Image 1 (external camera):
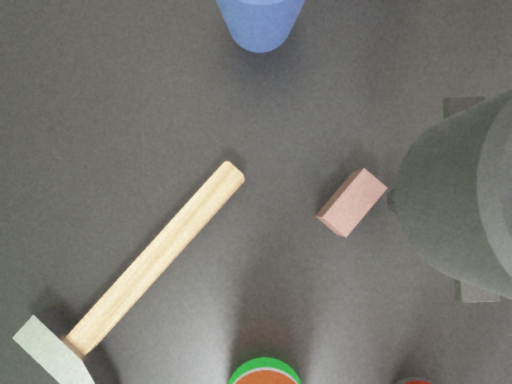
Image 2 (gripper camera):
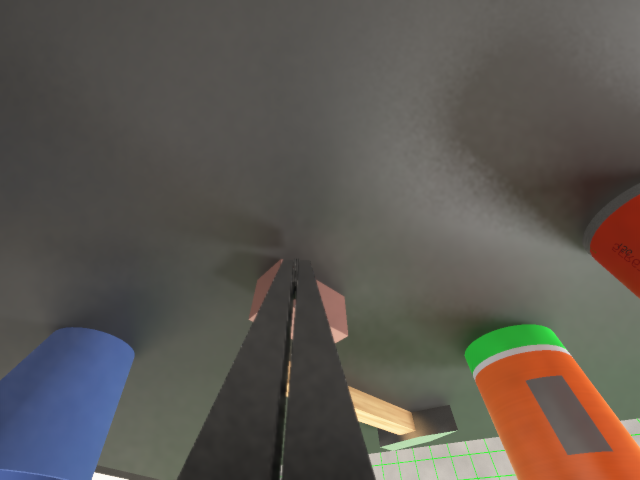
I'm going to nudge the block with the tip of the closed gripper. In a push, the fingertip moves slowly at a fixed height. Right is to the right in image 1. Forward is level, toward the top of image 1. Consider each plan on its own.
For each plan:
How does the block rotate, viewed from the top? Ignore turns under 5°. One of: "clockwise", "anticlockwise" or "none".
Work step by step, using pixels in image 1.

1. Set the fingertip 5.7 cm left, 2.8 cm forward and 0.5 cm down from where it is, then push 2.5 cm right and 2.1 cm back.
Center of mass: (349, 202)
Path: (319, 166) to (350, 192)
Looking along the push, its line passes 0.7 cm left of the center of mass.
Pushing on the left turns it clockwise.
Answer: clockwise

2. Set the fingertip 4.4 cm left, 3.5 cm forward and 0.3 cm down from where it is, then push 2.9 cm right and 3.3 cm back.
Center of mass: (349, 202)
Path: (335, 157) to (373, 198)
Looking along the push, its line passes 1.7 cm left of the center of mass.
Pushing on the left turns it clockwise.
Answer: clockwise

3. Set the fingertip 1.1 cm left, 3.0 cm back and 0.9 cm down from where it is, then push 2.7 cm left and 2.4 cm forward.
Center of mass: (349, 202)
Path: (375, 238) to (341, 209)
Looking along the push, its line passes 0.7 cm left of the center of mass.
Pushing on the left turns it clockwise.
Answer: clockwise
